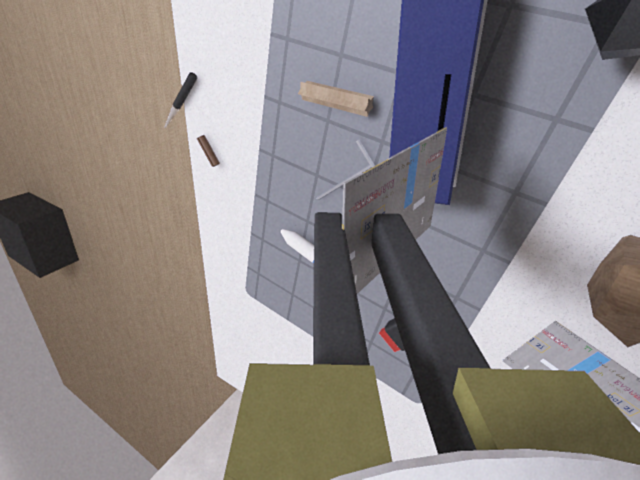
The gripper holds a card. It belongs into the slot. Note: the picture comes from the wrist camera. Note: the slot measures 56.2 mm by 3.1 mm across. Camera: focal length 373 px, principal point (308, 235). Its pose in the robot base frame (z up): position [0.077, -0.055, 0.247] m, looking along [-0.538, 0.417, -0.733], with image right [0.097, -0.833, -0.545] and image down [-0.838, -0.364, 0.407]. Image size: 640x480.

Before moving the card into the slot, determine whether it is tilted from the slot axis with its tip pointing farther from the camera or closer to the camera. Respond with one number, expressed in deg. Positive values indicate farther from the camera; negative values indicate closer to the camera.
-4

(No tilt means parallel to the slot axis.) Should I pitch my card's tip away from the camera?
Yes.

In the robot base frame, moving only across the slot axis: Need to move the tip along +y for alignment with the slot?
yes

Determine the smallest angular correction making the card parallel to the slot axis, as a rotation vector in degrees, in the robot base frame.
[18, 4, 0]

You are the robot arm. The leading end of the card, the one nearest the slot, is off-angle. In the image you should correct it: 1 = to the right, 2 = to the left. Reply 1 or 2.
2

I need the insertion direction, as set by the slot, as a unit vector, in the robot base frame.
[-0.03, 0.21, -0.98]

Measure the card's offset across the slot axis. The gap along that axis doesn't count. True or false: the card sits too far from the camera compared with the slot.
True

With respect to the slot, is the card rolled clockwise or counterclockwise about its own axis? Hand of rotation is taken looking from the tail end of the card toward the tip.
clockwise

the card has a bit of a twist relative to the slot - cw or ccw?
cw

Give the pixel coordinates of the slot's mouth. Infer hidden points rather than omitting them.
(440, 131)

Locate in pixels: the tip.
(437, 180)

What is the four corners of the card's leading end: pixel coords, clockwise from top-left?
(445, 130), (446, 130), (431, 223), (429, 223)

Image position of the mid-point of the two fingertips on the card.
(356, 229)

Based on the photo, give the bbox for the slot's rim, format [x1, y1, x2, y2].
[430, 73, 451, 181]

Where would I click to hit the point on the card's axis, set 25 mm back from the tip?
(416, 196)

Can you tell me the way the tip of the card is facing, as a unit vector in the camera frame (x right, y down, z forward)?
[0.64, -0.40, 0.66]

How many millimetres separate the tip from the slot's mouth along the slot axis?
Unclear from nearly end-on: probably 5 to 27 mm. A look from the side would help.

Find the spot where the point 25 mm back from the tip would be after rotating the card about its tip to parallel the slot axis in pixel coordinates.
(433, 197)

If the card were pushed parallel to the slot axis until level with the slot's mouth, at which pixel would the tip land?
(439, 169)

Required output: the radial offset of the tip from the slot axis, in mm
21.1
